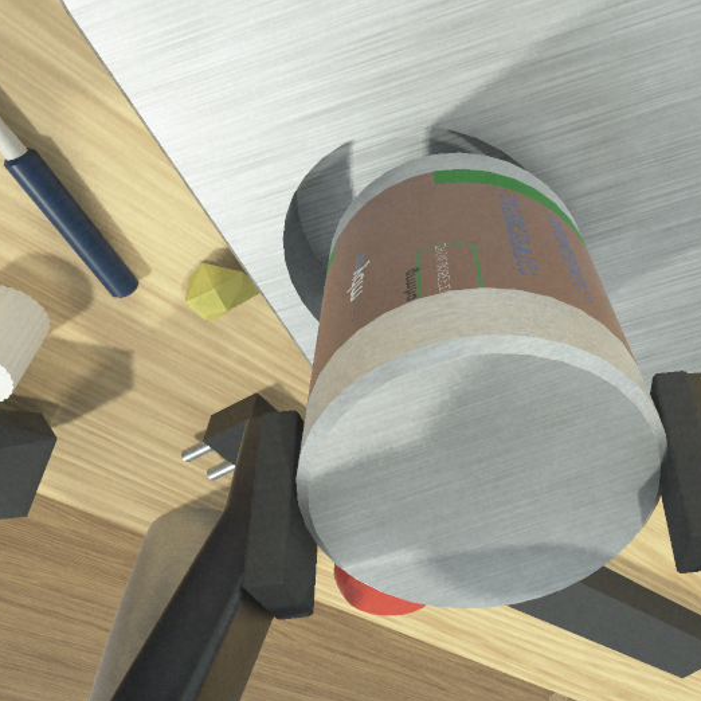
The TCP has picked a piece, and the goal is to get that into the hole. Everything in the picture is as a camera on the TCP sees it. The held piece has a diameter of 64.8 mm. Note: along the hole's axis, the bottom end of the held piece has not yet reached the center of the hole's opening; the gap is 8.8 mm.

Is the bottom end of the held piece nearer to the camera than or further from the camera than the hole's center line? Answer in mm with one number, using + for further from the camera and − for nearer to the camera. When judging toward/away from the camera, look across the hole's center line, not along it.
-2
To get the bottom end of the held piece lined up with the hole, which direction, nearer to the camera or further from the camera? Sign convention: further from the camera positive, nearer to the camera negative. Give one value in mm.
2
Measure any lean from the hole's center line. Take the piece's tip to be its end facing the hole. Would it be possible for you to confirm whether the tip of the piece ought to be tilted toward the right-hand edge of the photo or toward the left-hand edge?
It ought to be tilted toward the right-hand edge.
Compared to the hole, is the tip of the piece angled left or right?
Left.
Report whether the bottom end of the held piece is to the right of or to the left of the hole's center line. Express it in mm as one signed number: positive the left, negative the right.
-8
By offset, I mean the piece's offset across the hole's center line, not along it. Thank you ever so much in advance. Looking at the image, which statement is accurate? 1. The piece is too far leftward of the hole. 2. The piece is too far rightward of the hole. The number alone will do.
2
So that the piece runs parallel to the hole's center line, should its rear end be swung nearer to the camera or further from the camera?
further
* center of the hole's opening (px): (428, 262)
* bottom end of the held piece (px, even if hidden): (460, 277)
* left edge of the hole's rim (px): (284, 257)
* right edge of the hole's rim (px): (563, 267)
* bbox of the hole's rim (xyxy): [284, 127, 563, 367]
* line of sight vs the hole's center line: 32.7 degrees
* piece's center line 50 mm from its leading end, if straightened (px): (464, 411)
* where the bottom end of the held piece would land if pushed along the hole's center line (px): (460, 258)
